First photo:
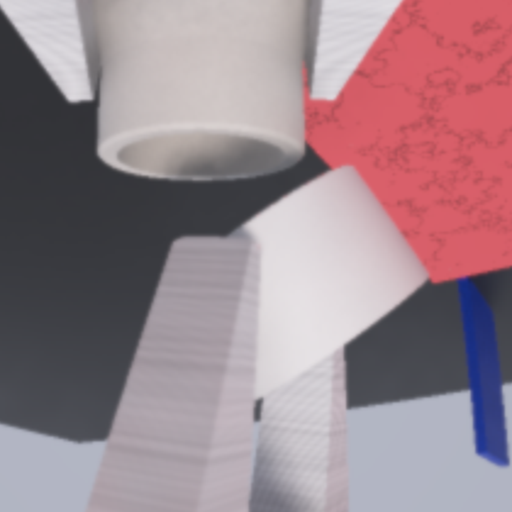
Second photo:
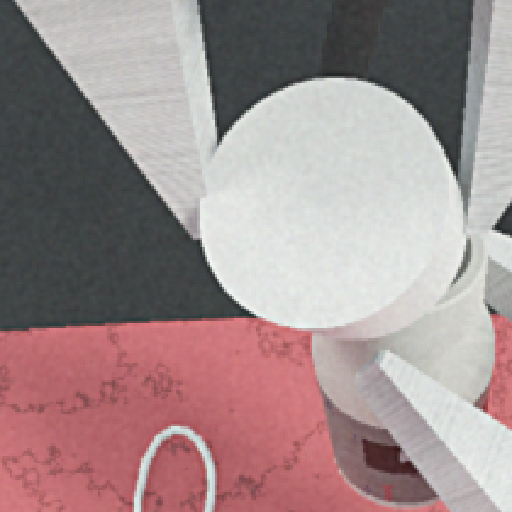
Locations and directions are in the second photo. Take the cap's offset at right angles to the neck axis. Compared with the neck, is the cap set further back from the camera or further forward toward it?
Further forward
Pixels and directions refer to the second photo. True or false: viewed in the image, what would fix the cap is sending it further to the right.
True
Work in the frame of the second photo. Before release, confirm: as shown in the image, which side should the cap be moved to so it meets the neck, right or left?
Right
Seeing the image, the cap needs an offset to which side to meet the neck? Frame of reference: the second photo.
The right
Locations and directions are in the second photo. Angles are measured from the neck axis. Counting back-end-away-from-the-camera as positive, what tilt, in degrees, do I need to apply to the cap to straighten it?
32.5 degrees
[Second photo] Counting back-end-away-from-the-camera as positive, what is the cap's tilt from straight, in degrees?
-32.5 degrees
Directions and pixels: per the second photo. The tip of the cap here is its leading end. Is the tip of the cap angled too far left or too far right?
Too far right
